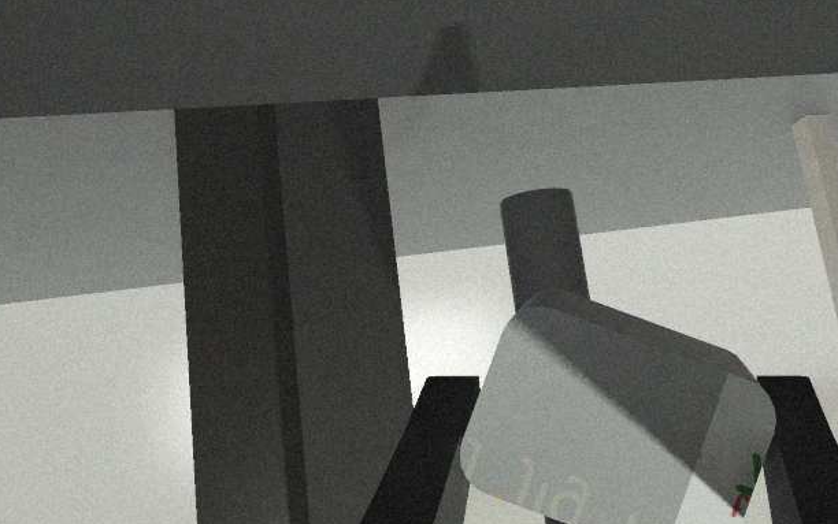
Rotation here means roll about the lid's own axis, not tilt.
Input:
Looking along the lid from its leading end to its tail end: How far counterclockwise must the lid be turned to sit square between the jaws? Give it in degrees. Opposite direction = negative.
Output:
-20
